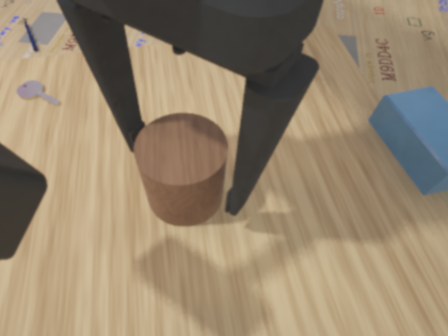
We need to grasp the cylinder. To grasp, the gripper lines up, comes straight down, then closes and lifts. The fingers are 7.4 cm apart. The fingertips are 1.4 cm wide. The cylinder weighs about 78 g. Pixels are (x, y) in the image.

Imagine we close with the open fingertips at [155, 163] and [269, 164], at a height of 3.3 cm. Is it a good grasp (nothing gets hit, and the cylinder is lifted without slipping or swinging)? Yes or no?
No
